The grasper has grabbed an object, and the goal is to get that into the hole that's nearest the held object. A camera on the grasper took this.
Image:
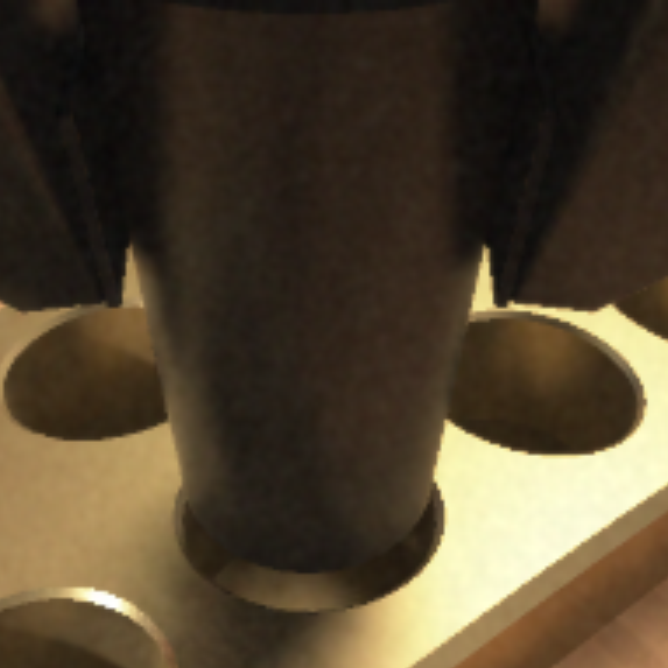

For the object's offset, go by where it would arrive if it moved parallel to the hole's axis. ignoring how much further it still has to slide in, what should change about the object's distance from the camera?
make it closer

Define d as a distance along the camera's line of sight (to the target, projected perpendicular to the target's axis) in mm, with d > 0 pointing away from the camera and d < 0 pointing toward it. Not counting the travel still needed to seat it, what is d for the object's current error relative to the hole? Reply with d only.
2

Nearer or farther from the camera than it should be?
farther

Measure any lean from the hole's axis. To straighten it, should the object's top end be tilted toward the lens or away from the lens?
Away from the lens, 12 degrees.

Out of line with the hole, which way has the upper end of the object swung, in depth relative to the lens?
Toward the lens
